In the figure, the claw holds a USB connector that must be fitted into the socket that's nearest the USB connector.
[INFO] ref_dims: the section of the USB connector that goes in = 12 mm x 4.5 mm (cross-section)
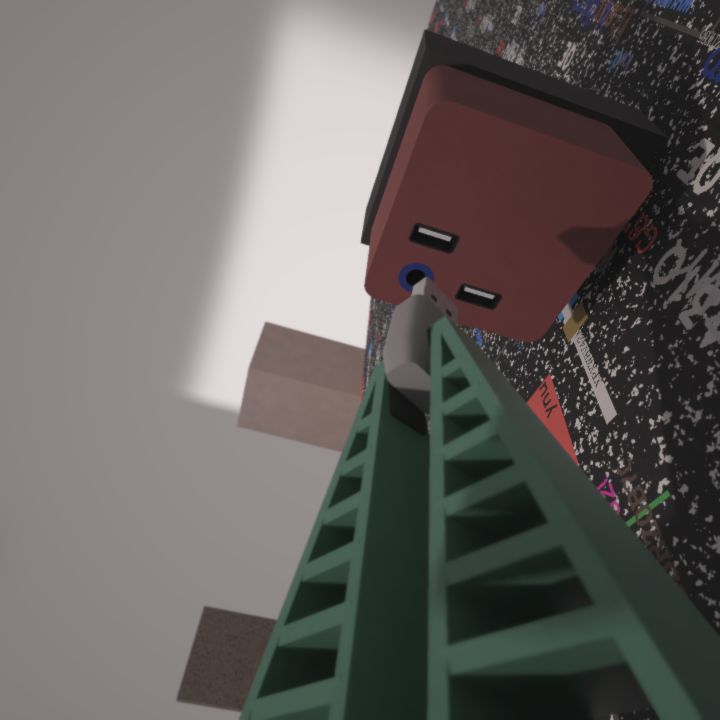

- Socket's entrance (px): (433, 238)
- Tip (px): (436, 297)
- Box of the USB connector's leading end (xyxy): [413, 275, 459, 317]
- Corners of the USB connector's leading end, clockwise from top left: (413, 285), (427, 275), (459, 308), (444, 317)
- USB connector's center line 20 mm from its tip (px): (427, 348)
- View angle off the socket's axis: 29 degrees
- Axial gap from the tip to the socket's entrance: 0.0285 m
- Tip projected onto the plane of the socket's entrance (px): (433, 238)

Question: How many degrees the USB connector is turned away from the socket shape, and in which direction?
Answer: 27° clockwise

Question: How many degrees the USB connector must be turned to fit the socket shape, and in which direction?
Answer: 27° counterclockwise

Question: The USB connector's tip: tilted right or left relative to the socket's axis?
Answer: Right

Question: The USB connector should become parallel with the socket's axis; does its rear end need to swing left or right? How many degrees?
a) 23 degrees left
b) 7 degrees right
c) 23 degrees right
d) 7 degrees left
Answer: b

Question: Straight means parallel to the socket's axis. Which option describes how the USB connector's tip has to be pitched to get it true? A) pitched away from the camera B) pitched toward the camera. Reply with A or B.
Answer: B

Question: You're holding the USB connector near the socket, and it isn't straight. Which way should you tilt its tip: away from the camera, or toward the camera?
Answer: toward
